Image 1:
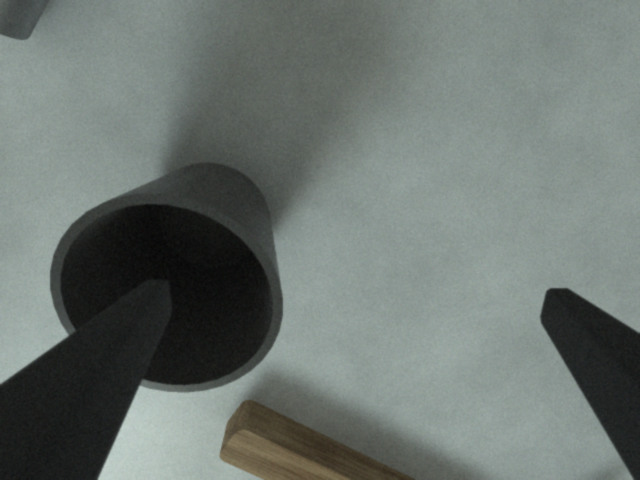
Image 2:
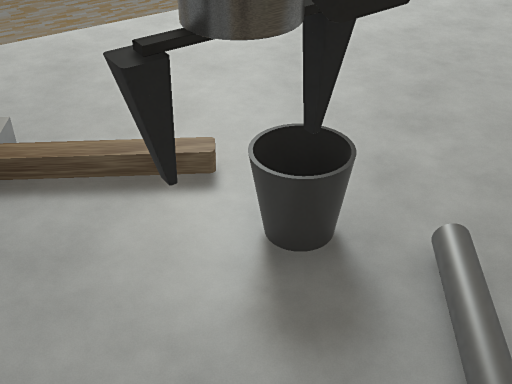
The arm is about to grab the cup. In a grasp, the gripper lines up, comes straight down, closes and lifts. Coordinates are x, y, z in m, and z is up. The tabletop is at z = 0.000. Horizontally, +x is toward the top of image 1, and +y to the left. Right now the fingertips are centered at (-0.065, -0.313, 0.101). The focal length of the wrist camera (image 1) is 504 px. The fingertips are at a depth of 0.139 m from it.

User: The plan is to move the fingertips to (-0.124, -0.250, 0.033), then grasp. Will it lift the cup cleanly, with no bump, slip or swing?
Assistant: No

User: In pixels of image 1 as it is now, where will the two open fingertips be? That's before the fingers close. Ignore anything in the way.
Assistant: (89, 329) and (318, 334)

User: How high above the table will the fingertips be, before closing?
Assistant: 0.033 m
